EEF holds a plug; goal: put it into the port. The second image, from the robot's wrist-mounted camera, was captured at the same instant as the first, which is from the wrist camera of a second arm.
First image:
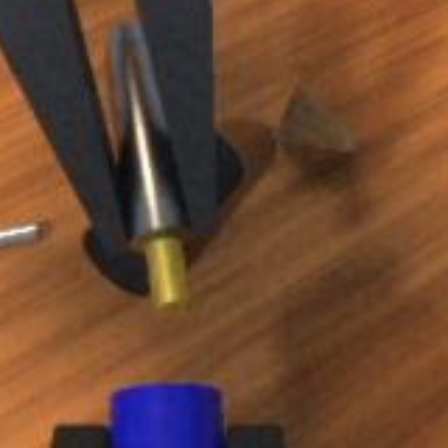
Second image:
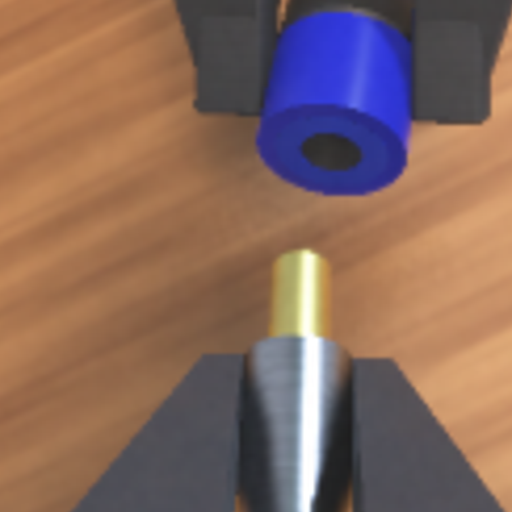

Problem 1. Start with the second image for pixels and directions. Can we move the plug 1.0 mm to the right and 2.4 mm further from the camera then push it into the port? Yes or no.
No. That move goes the wrong way. Tilt the plug's tail end 8° to the left, pivoting on its tip. Shift the plug 1.0 mm to the right and 2.4 mm nearer to the camera. Then push it straight in.
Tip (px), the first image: [174, 312]
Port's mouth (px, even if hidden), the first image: [165, 395]
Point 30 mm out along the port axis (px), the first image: [159, 188]
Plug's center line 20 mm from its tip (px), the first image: [152, 186]
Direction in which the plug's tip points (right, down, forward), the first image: [0.16, 0.82, -0.55]
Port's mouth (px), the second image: [331, 152]
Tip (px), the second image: [301, 260]
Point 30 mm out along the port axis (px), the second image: [282, 422]
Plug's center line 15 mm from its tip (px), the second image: [296, 400]
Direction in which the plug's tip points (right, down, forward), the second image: [0.05, -0.82, 0.57]
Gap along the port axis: 11.6 mm
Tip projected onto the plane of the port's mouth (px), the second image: [318, 164]
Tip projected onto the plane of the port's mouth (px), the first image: [177, 398]
